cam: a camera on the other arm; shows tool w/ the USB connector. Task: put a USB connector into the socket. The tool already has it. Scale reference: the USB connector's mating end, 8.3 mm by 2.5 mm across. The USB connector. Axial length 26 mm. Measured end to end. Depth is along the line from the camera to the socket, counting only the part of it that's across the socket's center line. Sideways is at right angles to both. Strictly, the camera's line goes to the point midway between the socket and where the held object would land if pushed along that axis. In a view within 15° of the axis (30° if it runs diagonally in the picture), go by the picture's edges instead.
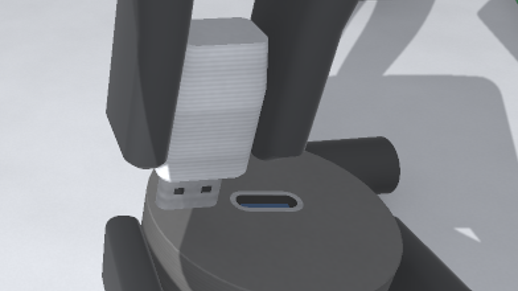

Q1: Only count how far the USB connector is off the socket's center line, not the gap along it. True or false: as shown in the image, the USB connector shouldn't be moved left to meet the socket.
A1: True
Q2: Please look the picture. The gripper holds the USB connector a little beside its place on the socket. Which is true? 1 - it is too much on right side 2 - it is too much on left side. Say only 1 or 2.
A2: 2
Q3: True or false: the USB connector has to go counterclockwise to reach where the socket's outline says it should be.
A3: False.
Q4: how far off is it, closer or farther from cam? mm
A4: closer, 8.1 mm
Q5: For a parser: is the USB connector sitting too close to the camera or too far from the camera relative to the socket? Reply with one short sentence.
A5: It is too close to the camera.
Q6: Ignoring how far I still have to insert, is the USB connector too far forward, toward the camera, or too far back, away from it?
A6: It's too far forward.
